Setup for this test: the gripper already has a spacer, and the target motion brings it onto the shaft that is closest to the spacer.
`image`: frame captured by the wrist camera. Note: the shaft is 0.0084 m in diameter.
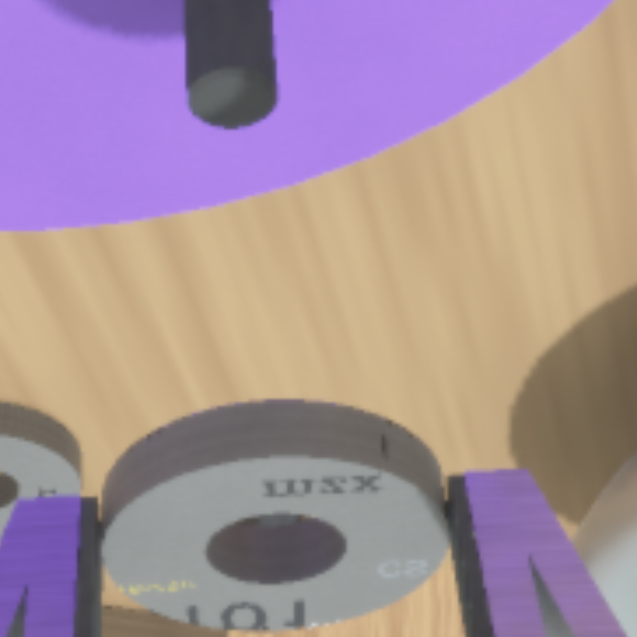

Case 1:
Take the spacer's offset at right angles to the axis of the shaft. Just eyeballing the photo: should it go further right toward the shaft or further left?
It should go further left.
